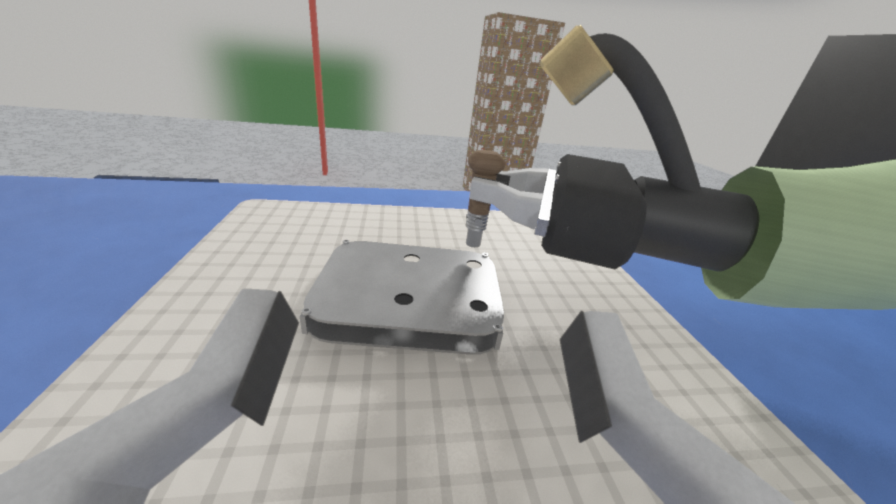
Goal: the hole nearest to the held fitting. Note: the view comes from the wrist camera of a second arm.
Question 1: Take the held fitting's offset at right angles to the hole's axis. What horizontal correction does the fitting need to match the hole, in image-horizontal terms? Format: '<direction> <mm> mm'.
right 3 mm

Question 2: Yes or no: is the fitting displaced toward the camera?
No
